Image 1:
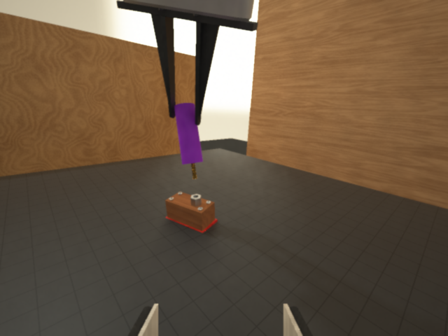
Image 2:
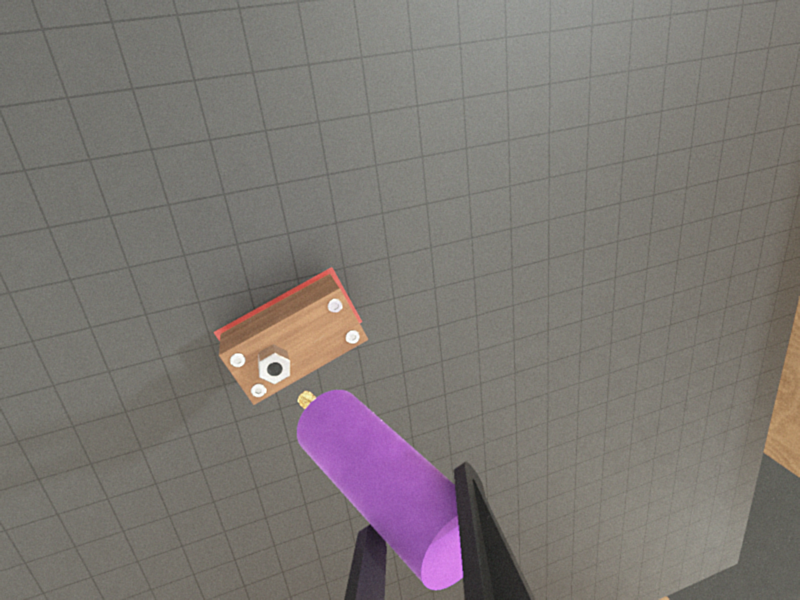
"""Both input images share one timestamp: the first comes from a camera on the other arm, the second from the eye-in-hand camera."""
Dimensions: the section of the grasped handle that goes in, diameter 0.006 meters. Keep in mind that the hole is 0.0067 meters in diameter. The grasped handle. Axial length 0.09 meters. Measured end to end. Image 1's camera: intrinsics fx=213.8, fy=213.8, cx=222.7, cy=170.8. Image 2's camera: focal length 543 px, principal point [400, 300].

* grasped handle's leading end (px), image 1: [195, 178]
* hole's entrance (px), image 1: [195, 196]
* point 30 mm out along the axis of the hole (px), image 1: [194, 174]
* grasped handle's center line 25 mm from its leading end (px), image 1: [192, 158]
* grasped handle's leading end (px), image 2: [304, 397]
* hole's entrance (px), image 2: [274, 369]
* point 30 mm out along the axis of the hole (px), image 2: [280, 403]
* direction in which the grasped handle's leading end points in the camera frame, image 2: [-0.58, -0.32, 0.75]
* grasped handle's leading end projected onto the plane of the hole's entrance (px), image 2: [299, 377]
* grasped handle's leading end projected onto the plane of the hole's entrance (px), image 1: [195, 192]
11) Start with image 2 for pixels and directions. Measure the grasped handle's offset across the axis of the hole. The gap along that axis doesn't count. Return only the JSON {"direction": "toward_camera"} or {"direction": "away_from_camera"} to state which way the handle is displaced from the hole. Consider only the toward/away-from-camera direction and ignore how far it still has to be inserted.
{"direction": "away_from_camera"}
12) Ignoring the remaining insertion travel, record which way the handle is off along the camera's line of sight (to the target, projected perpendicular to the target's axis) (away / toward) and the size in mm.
Away, 6 mm
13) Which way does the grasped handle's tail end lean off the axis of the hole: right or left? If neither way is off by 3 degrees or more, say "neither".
right
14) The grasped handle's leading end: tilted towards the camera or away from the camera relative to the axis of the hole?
towards
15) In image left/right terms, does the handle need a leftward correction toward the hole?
Yes
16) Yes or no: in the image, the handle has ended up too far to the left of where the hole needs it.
No
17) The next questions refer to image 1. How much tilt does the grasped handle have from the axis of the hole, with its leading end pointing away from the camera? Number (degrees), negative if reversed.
-19.4
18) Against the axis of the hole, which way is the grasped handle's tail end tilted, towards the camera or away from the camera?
away
